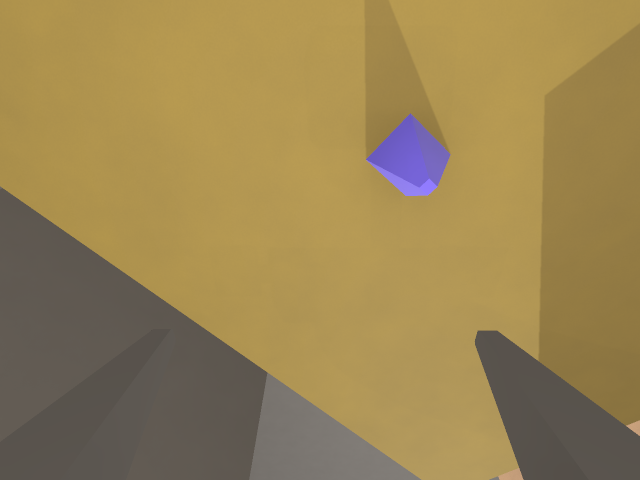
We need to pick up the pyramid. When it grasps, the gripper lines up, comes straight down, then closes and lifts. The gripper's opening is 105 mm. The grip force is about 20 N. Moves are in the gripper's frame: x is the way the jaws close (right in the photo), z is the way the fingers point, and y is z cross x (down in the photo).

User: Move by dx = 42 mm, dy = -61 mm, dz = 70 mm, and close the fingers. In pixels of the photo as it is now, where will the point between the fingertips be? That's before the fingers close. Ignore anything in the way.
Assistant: [422, 113]

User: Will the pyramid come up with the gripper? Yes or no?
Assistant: No
